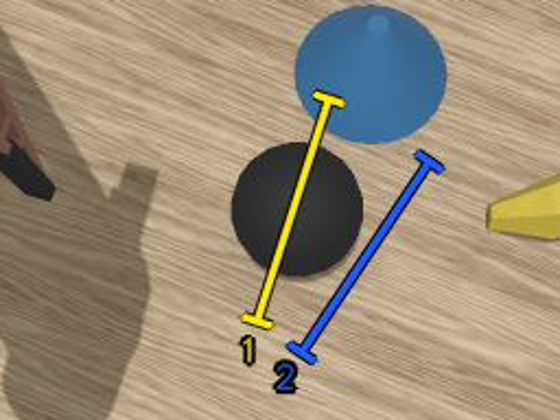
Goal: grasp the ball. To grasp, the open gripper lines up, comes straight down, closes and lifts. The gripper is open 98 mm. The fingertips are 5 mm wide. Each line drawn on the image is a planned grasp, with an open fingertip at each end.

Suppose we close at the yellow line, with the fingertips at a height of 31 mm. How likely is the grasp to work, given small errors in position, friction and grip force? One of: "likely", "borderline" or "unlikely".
likely
